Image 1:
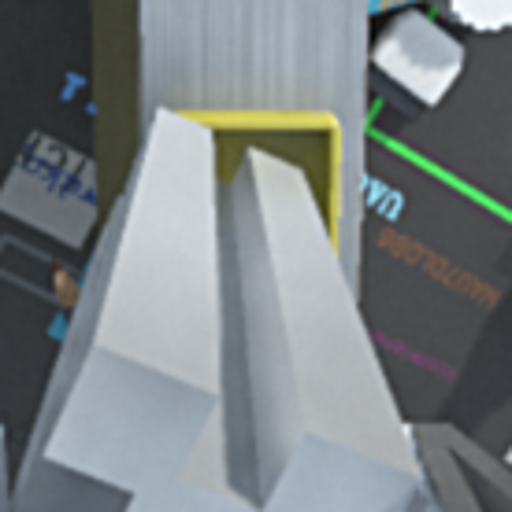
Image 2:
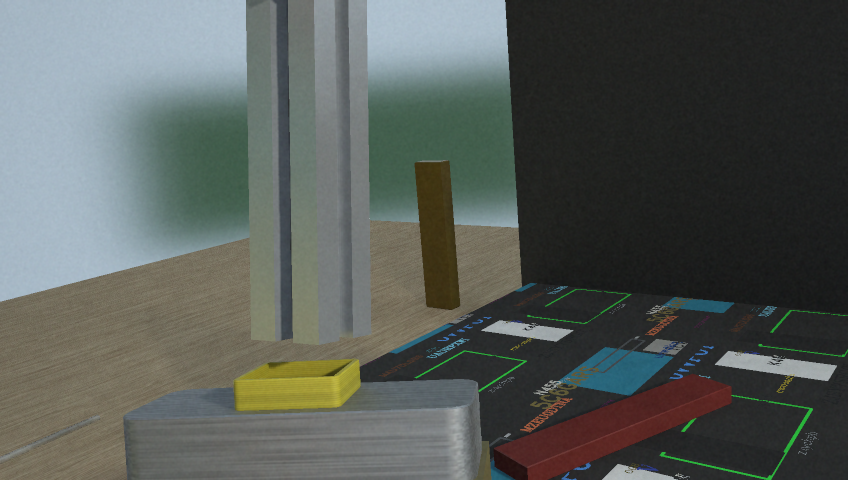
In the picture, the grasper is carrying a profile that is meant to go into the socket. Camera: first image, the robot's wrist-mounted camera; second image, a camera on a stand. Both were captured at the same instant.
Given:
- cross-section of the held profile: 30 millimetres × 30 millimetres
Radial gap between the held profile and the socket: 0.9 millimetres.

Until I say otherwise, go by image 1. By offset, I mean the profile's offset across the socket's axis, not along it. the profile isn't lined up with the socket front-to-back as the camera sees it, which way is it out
forward, toward the camera

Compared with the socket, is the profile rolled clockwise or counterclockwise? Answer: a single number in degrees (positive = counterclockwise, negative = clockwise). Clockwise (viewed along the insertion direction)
-24

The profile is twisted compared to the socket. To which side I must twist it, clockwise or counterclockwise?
Counterclockwise

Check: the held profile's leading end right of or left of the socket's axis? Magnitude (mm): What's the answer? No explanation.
left, 10.8 mm

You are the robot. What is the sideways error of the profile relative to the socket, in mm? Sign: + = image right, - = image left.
-10.8 mm

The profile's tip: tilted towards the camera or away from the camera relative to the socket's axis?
away

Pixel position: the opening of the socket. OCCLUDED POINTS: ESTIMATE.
[252, 205]

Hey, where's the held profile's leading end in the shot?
[198, 207]

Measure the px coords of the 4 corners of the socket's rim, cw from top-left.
[174, 129], [332, 129], [327, 278], [175, 278]

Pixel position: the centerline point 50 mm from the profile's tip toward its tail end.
[196, 280]

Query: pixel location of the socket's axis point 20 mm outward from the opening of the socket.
[257, 234]

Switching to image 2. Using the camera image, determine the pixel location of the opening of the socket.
[299, 368]

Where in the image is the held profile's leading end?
[312, 336]

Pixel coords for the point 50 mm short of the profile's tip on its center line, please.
[310, 195]

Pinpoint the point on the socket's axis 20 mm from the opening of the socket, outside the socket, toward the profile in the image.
[295, 310]

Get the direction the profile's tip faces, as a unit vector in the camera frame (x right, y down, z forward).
[0.01, 1.00, 0.01]

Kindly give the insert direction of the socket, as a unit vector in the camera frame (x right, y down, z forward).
[0.06, 1.00, 0.01]

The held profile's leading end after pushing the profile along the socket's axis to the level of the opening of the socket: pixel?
[313, 363]

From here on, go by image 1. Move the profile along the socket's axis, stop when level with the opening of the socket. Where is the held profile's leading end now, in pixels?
[198, 194]
